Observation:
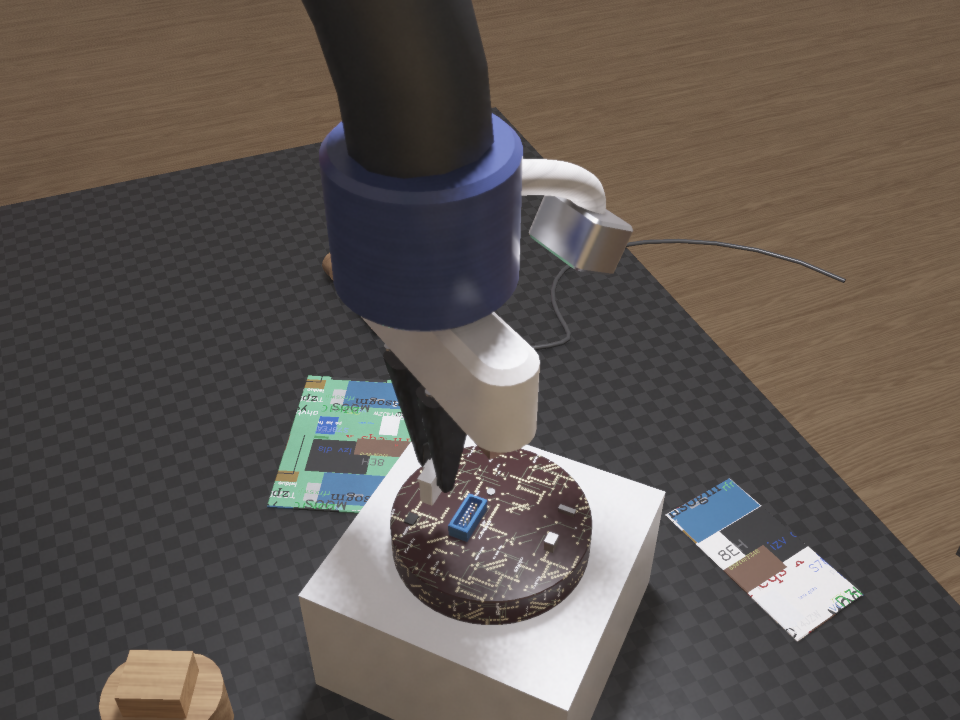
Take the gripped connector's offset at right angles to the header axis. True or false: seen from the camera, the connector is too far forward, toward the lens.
True
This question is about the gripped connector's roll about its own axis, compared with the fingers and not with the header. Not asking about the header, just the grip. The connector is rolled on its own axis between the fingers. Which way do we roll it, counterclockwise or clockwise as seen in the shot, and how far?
Clockwise, 32°
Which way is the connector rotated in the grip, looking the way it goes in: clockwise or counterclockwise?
counterclockwise
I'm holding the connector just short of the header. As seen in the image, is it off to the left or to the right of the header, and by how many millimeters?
To the left, 15.4 mm
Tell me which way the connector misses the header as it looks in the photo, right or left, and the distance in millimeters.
Left, 15.4 millimeters
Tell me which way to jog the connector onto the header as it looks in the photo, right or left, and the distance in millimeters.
Right, 15.4 millimeters
